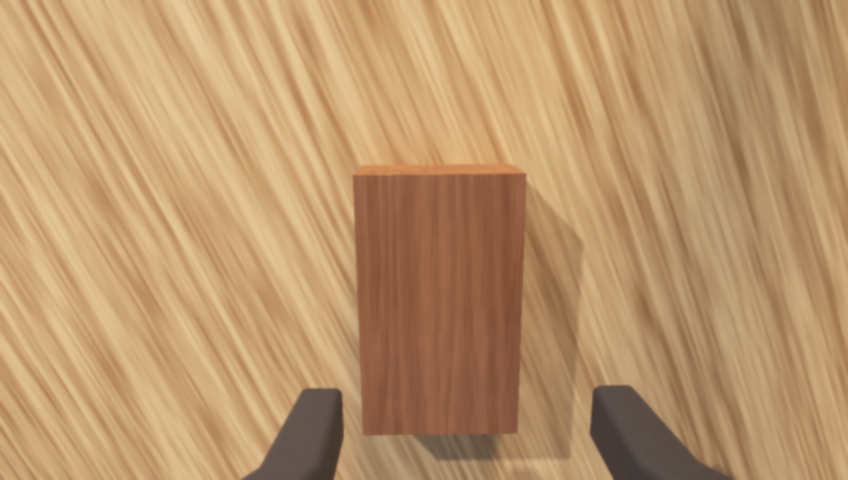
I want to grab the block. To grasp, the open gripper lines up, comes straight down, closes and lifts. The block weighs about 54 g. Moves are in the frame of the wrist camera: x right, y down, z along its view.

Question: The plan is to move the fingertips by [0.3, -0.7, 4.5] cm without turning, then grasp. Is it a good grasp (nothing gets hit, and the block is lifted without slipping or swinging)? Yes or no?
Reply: No
